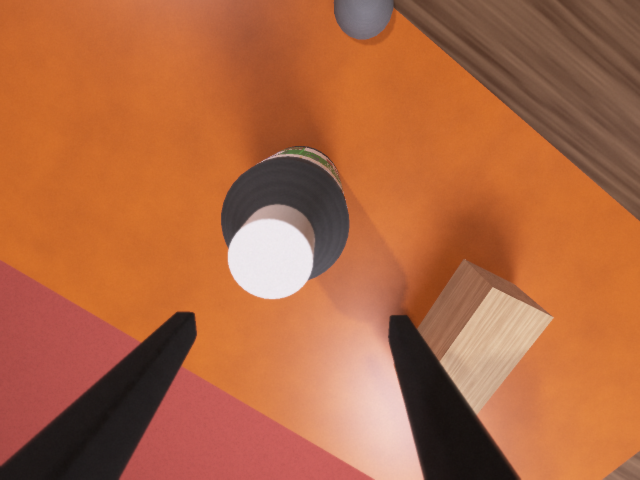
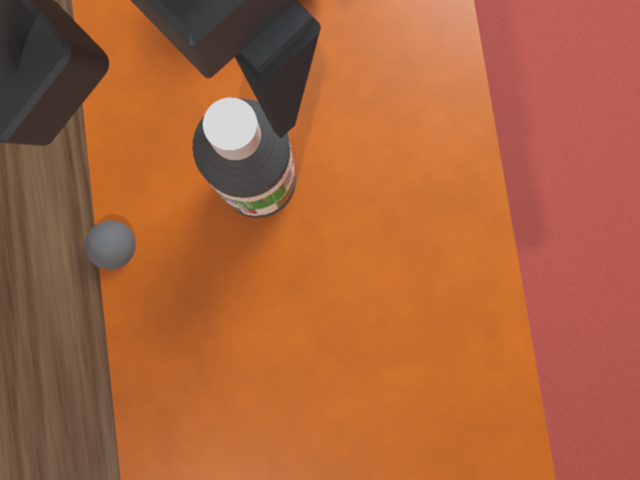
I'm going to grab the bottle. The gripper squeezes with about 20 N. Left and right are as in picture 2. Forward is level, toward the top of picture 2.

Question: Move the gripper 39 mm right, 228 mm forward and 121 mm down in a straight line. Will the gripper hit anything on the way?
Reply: No.
